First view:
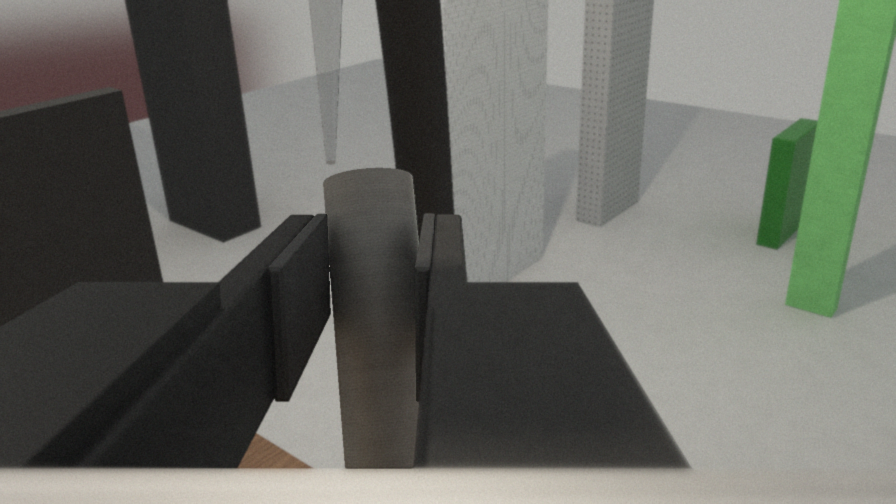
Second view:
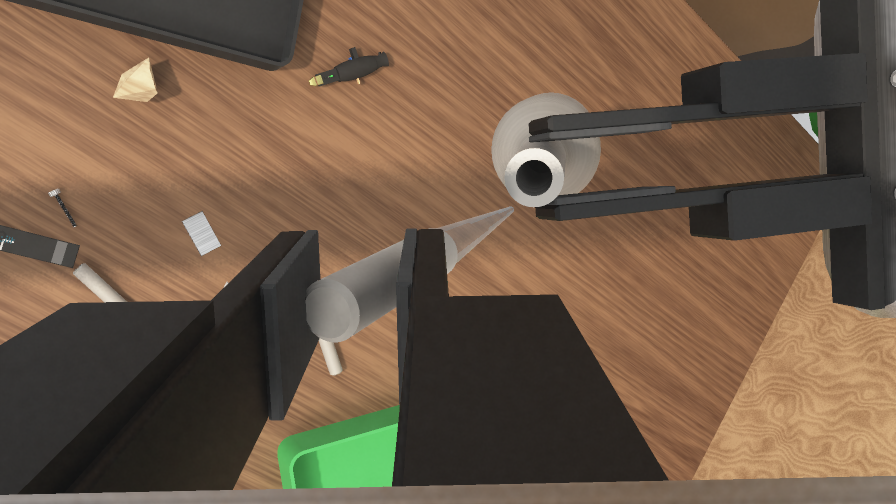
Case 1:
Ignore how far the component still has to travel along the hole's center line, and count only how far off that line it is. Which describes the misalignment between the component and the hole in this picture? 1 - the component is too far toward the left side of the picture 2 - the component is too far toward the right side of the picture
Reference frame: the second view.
1

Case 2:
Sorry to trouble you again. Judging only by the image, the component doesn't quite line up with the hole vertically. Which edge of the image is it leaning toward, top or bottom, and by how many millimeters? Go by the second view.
Bottom, 7.8 mm

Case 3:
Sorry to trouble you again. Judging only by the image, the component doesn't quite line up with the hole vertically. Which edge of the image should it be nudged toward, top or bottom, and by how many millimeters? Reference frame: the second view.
Top, 7.8 mm

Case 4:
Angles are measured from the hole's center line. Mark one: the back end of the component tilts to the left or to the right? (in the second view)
left

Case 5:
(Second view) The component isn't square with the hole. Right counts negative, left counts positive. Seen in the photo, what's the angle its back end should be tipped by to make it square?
-12°

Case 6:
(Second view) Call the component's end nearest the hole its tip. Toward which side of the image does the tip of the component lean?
Right
